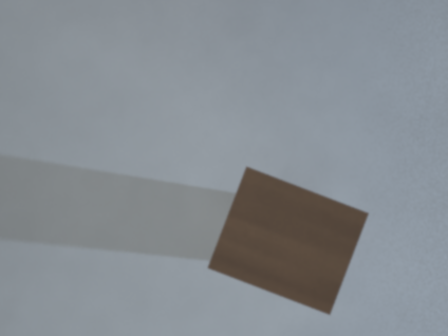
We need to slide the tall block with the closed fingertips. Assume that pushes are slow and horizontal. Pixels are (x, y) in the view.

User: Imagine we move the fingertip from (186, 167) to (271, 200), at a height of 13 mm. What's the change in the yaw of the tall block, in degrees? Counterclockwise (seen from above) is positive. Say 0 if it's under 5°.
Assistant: -54
